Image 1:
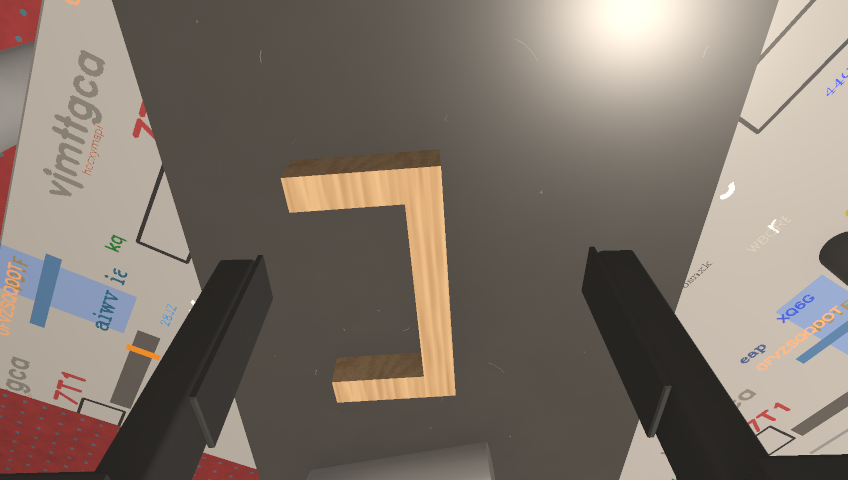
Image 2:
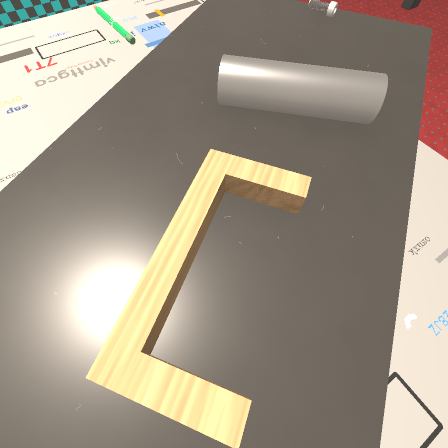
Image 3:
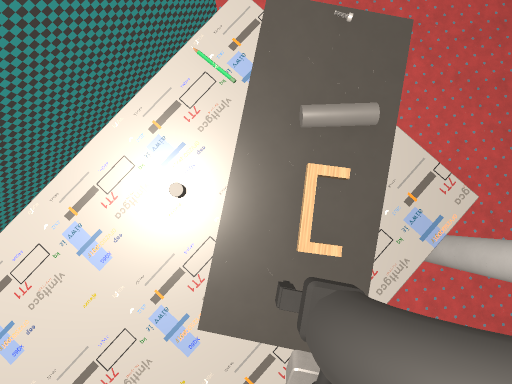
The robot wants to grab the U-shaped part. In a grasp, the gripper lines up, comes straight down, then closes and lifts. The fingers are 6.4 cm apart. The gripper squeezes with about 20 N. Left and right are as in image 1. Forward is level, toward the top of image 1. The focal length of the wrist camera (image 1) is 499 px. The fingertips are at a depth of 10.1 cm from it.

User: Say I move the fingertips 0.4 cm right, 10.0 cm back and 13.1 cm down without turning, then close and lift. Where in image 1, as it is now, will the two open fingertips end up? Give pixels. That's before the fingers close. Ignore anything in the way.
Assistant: (370, 283) and (490, 280)

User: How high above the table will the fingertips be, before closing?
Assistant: 2.7 cm

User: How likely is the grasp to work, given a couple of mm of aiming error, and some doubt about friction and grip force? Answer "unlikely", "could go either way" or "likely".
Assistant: unlikely

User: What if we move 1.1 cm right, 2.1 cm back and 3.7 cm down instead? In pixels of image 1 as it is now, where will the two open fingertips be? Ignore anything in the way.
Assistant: (351, 258) and (573, 253)

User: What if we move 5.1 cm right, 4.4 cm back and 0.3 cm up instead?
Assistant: (503, 428) and (766, 422)

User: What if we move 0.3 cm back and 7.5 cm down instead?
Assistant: (327, 151) and (519, 146)

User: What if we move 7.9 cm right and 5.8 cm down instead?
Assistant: (578, 161) and (791, 156)

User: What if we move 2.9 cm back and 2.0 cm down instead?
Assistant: (305, 322) and (545, 316)

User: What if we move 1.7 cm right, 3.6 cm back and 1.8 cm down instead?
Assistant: (371, 345) and (606, 339)

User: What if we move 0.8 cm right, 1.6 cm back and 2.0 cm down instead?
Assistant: (331, 280) and (584, 274)
